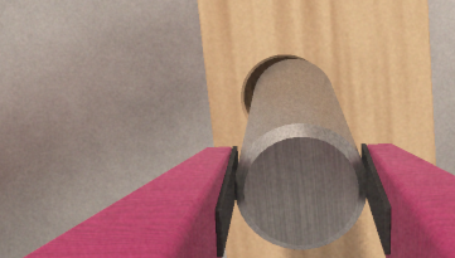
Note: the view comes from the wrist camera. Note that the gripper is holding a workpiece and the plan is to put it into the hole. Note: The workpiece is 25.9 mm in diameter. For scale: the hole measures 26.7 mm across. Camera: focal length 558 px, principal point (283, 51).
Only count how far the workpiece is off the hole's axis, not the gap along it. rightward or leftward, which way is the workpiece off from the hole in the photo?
rightward
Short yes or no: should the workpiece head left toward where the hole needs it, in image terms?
Yes
